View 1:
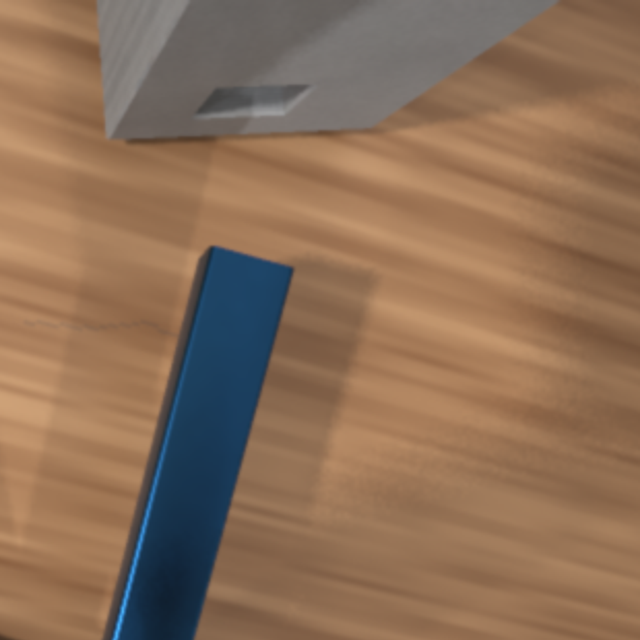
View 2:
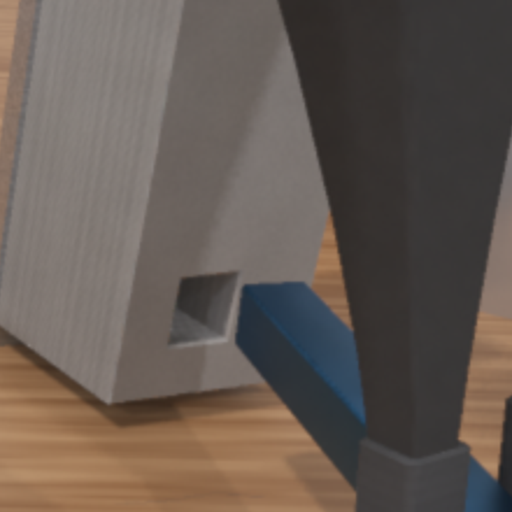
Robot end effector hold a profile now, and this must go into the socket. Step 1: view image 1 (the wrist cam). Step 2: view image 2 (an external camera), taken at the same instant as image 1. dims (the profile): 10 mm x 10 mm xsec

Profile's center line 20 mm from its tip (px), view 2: (319, 369)
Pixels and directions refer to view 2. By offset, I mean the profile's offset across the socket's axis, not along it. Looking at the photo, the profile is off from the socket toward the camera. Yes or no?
Yes
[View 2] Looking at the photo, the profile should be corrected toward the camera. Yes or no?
No
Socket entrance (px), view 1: (252, 102)
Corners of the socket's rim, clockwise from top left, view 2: (182, 279), (240, 273), (226, 339), (169, 346)
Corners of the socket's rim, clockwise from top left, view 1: (218, 89), (314, 85), (282, 114), (195, 117)
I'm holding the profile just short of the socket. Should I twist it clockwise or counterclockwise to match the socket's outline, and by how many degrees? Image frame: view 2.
Clockwise, 5 degrees.
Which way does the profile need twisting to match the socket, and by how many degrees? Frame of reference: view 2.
Clockwise, 5°
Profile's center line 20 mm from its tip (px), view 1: (201, 431)
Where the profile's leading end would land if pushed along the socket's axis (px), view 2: (193, 268)
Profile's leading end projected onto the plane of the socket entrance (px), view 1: (237, 83)
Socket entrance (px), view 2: (204, 309)
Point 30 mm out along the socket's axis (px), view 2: (327, 384)
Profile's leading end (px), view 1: (245, 263)
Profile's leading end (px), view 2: (270, 313)
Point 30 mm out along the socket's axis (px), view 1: (262, 357)
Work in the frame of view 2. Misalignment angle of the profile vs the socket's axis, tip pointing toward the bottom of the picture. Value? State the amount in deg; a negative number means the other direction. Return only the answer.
-9
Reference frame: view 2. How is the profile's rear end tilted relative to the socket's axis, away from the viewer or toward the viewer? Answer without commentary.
Toward
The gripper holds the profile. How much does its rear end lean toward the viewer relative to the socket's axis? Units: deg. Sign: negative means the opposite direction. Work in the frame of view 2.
16
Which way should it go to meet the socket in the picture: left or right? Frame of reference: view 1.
Right
